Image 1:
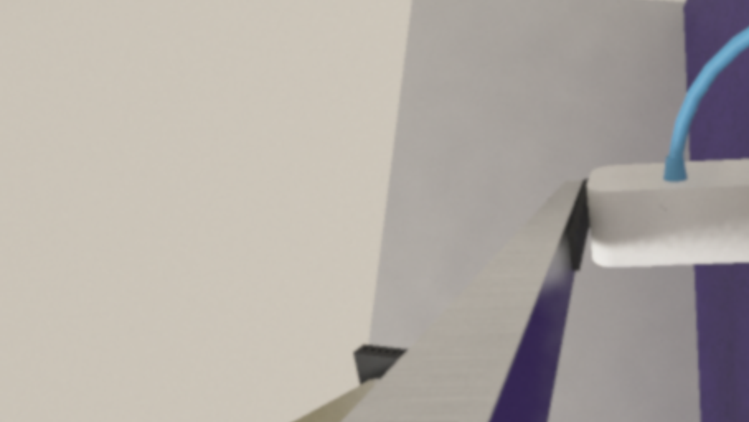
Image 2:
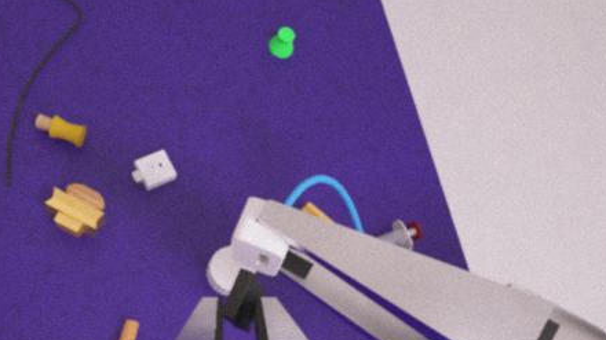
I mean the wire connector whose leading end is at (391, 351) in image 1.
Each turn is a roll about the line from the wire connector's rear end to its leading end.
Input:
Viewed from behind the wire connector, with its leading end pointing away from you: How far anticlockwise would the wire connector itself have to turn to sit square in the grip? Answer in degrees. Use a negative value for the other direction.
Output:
-14.5
